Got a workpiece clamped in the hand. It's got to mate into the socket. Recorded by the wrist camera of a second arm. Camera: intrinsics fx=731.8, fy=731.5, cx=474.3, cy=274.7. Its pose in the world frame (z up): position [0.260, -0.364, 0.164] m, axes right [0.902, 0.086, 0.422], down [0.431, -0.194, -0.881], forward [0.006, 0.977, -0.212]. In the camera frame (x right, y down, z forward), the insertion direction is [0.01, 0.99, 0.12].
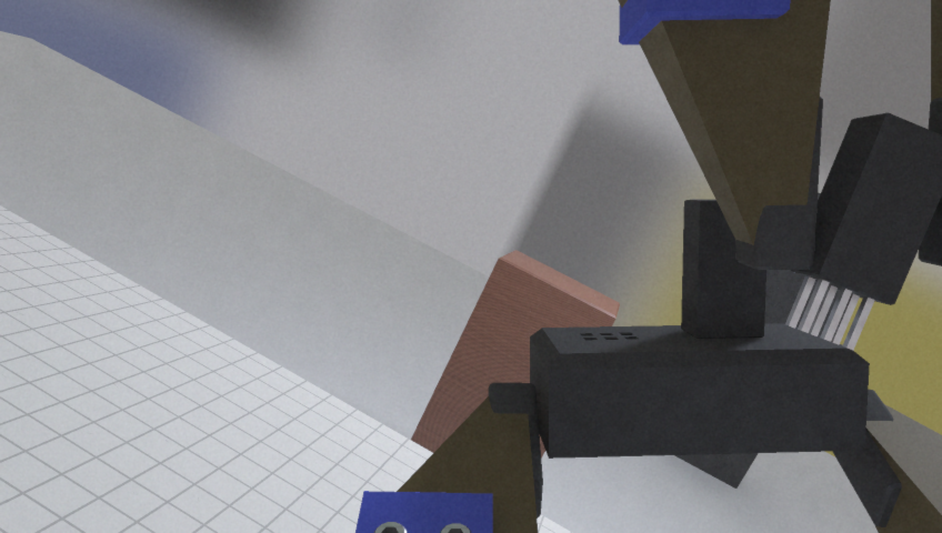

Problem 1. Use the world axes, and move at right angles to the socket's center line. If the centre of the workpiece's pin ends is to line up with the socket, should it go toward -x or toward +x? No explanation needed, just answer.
-x
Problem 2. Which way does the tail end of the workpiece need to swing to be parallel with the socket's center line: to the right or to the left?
left
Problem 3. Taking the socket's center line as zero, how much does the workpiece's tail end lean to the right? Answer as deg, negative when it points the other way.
20
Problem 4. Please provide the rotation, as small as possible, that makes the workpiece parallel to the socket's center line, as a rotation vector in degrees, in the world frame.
[2, -21, 3]
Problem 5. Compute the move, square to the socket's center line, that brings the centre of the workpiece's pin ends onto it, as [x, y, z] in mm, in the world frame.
[-23.5, 20.7, -13.2]
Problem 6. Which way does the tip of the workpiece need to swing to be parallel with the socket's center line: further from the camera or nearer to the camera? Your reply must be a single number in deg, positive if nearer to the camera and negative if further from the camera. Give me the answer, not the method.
-8
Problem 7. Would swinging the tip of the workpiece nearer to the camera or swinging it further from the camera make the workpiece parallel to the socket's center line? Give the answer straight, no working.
further
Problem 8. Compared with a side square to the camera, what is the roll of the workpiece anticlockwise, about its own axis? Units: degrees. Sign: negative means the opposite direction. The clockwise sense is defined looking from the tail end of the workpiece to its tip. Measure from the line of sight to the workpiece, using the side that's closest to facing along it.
31
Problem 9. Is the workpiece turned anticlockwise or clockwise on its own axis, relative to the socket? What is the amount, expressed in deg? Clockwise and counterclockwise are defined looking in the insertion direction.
anticlockwise, 1°
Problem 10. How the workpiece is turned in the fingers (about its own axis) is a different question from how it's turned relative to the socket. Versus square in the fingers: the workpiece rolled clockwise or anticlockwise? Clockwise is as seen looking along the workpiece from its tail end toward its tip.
anticlockwise
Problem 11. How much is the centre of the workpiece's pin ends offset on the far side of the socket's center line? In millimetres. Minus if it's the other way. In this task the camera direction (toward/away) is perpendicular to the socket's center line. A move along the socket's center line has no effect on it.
-14
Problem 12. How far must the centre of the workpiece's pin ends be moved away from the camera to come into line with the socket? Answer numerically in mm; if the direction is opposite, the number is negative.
14
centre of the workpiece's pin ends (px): (818, 337)
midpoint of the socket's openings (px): (608, 336)
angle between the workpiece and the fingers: 21°
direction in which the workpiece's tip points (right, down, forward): [-0.35, 0.93, 0.08]
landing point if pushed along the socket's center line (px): (817, 367)
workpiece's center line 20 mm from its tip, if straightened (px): (825, 193)
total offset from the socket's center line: 34 mm
